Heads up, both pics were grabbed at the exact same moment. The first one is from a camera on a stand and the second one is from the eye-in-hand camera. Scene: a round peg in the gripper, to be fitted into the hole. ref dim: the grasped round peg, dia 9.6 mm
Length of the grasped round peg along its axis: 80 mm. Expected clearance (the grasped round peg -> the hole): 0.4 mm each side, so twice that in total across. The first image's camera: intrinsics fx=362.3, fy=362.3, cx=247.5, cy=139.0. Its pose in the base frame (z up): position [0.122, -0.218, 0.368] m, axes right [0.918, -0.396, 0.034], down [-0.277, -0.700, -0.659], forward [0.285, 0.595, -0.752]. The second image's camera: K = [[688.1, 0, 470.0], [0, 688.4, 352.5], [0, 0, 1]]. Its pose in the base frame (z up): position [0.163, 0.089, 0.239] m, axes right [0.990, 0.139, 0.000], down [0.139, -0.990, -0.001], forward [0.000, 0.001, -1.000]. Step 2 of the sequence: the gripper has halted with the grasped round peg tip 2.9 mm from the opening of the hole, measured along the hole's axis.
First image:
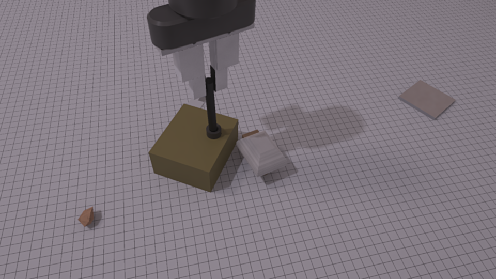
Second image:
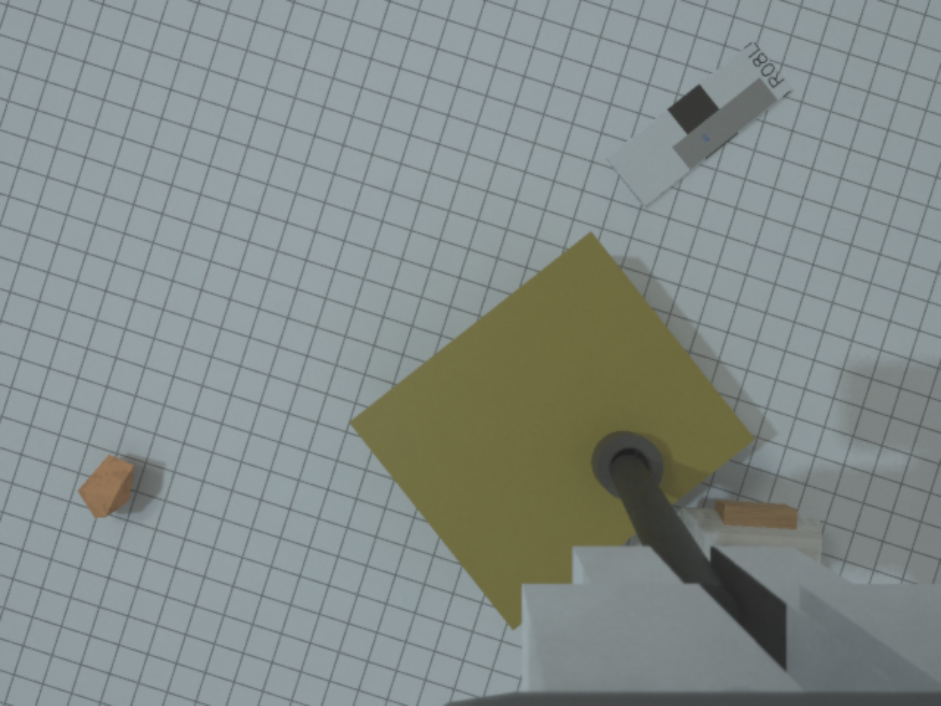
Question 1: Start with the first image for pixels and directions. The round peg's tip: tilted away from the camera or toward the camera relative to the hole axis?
away

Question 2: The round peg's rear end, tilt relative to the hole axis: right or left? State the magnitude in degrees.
left, 1 deg

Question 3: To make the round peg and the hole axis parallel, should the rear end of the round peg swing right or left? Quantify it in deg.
right, 1 deg

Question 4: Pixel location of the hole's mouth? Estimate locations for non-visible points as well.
(213, 128)

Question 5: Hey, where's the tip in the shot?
(212, 127)

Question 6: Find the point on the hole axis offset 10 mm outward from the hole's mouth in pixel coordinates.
(213, 122)

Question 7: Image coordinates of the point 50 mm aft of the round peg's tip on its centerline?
(210, 100)

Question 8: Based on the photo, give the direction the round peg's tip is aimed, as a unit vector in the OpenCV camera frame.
[-0.02, 0.56, 0.83]

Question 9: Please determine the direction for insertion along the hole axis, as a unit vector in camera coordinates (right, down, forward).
[-0.03, 0.66, 0.75]

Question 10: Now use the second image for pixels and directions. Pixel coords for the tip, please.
(627, 472)

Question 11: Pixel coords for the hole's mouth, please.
(630, 467)

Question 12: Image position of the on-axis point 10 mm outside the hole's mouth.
(639, 474)

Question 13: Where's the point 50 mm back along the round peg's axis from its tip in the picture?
(666, 541)

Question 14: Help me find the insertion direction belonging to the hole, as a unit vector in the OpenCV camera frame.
[0.00, 0.00, 1.00]

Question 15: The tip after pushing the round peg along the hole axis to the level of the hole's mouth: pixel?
(625, 470)

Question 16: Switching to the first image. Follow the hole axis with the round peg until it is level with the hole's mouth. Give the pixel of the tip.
(212, 129)

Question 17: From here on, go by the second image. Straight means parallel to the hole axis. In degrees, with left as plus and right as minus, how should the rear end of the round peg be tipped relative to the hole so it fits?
-4°

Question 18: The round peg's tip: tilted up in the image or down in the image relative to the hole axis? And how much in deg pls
up, 6 deg

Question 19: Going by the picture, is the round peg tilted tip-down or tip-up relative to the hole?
tip-up
